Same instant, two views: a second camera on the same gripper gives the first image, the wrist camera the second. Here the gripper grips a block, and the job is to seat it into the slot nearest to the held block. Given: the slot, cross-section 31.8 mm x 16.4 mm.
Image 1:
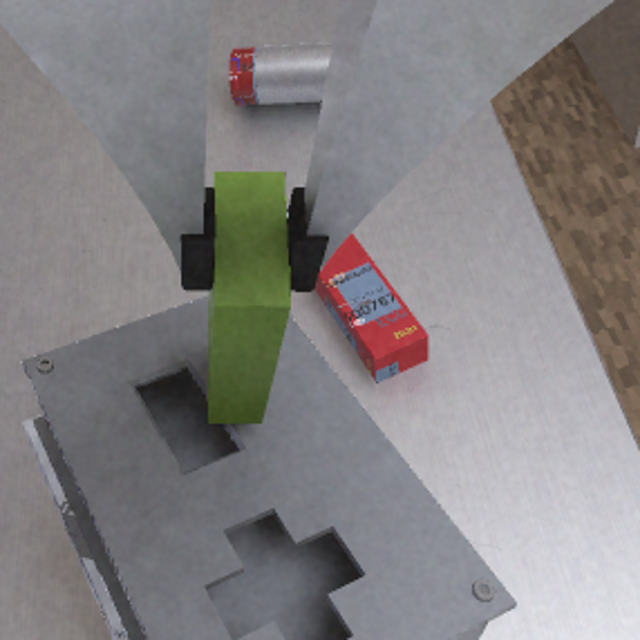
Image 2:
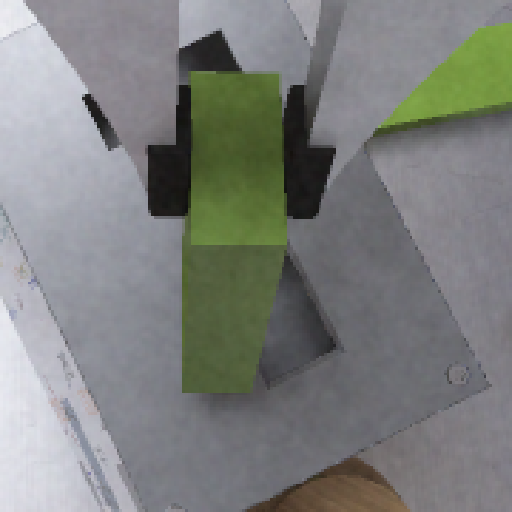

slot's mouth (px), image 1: (185, 413)
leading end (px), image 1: (234, 370)
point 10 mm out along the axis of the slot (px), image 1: (185, 391)
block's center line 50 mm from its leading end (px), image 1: (244, 291)
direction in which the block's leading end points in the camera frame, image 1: [0.02, 0.46, 0.89]
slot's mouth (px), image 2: (271, 299)
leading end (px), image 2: (215, 324)
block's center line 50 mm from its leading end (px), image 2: (227, 224)
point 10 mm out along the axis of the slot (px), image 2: (275, 298)
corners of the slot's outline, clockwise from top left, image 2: (205, 251), (271, 219), (337, 348), (271, 382)
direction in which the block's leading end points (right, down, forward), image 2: [0.02, 0.46, 0.89]
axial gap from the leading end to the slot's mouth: 12.1 mm
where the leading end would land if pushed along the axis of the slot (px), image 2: (212, 324)
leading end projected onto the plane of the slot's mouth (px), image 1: (232, 398)

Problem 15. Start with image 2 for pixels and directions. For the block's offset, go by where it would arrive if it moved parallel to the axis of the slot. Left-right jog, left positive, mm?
-13.0 mm

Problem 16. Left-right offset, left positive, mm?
13.0 mm

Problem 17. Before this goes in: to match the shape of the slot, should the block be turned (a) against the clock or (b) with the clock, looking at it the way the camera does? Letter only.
a

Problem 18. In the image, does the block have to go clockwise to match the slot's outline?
No.

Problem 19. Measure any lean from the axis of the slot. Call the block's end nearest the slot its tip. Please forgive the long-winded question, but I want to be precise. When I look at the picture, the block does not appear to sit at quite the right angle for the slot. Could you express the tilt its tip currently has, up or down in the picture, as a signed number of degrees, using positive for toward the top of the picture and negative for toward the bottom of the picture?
-19°

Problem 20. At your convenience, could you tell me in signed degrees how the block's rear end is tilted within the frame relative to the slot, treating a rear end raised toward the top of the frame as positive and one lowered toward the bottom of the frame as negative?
+19°

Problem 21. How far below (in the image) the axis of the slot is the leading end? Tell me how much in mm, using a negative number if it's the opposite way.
5.4

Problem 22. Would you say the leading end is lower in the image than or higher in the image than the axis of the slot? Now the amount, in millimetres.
lower, 5.4 mm
